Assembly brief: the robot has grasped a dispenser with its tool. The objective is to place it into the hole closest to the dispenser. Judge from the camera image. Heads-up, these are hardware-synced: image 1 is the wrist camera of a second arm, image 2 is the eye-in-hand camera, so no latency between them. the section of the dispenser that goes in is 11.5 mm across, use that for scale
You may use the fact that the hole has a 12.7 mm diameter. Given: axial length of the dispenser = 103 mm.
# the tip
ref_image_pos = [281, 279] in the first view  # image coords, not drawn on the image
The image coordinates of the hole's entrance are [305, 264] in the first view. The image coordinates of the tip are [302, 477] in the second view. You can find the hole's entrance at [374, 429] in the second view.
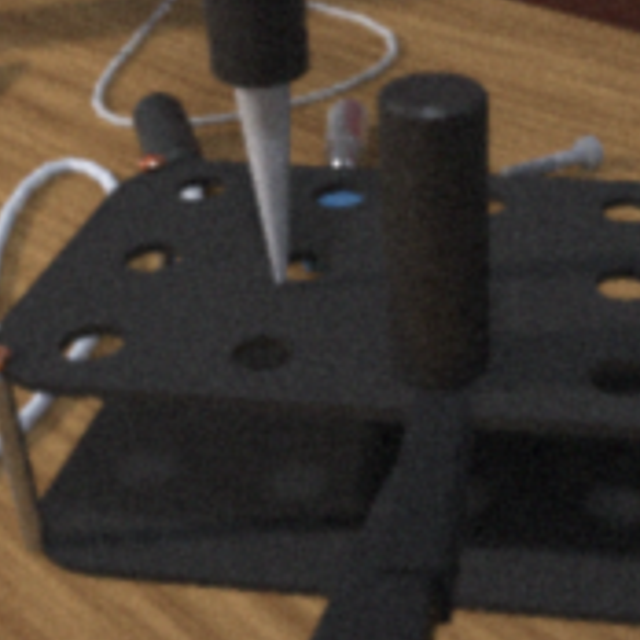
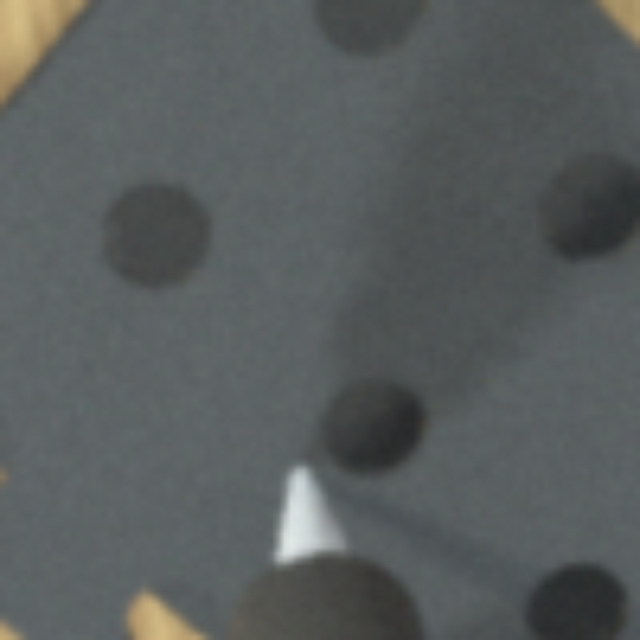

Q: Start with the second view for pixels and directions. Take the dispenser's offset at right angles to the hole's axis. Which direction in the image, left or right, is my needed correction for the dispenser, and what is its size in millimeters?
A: Right, 9.5 mm
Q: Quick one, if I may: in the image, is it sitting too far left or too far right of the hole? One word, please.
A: left
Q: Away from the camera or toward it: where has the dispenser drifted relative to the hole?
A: Away from it
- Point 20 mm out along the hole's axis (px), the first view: [298, 182]
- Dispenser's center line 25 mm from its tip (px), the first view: [271, 173]
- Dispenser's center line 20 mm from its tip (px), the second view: [310, 538]
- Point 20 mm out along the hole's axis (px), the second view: [389, 487]
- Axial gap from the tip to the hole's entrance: 1.7 mm
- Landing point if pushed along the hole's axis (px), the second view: [301, 472]
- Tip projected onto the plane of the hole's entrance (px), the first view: [282, 286]
